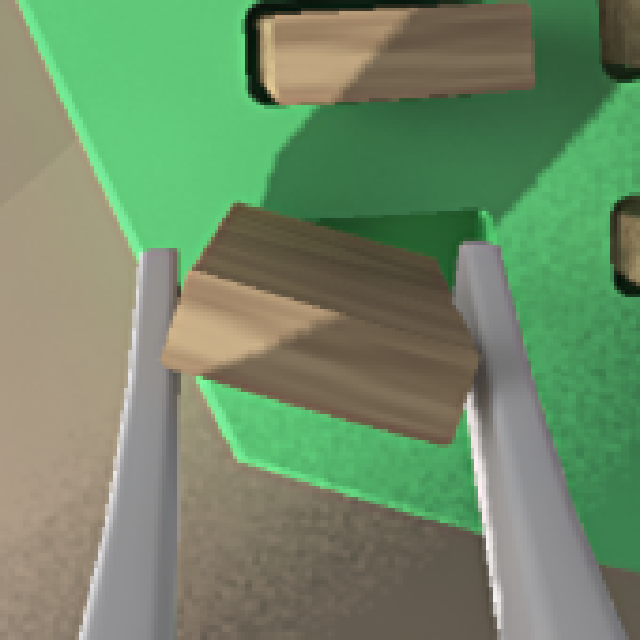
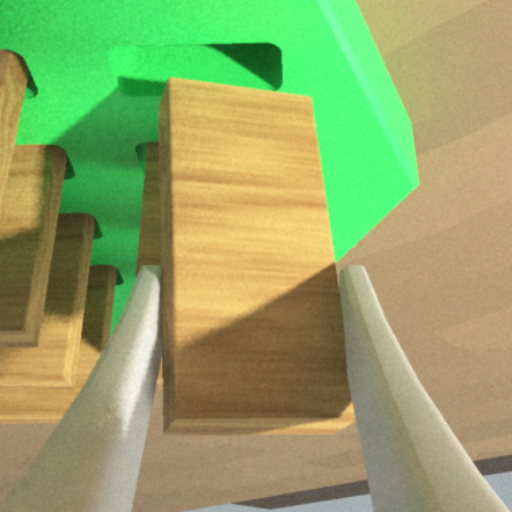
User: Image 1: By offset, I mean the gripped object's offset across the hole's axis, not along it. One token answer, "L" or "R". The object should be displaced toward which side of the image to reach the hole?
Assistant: R
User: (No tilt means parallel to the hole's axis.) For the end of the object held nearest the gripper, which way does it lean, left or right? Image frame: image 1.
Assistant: left
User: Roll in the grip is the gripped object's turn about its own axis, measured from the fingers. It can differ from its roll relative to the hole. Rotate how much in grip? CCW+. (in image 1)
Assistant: +17°
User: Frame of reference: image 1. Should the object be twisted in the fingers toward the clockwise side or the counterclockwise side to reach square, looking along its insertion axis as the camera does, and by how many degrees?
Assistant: the counterclockwise side, 17 degrees
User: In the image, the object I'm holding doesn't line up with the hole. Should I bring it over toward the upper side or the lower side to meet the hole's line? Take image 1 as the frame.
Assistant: lower
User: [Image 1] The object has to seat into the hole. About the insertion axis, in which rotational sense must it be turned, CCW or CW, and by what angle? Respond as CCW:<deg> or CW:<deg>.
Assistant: CCW:19
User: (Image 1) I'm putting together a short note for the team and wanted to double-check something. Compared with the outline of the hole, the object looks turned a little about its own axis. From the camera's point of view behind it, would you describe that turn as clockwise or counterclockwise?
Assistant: Clockwise
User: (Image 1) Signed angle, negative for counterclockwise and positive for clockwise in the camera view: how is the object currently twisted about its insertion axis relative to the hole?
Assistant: 19°
